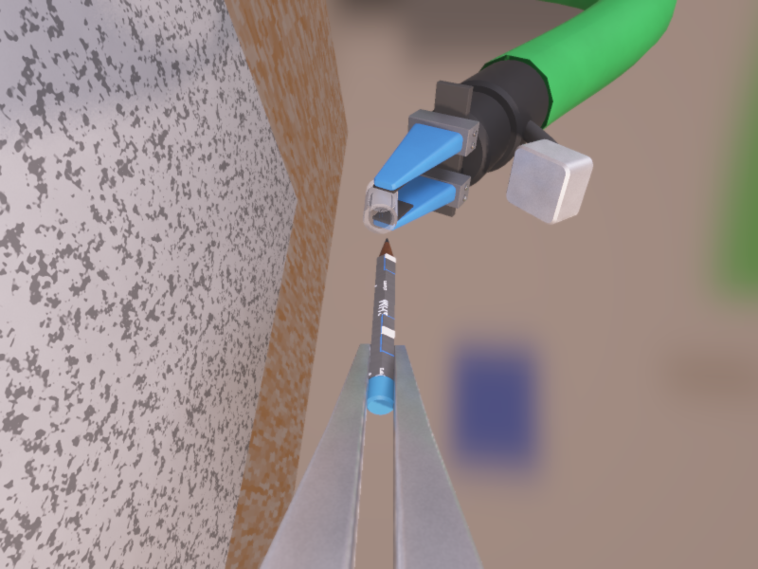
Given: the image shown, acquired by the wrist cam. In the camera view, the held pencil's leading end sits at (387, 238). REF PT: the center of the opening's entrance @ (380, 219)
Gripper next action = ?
Shift the held pencil 4.2 mm left and 11.4 mm closer to the camera. Then push it straight in.
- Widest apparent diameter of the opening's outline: 24 px
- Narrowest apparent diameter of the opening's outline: 21 px
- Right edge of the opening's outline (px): (392, 219)
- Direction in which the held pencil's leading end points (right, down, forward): [0.03, -0.63, 0.78]
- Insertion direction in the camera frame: [0.03, -0.63, 0.78]
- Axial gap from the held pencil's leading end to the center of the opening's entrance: 1.3 mm
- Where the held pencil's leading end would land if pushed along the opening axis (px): (387, 237)
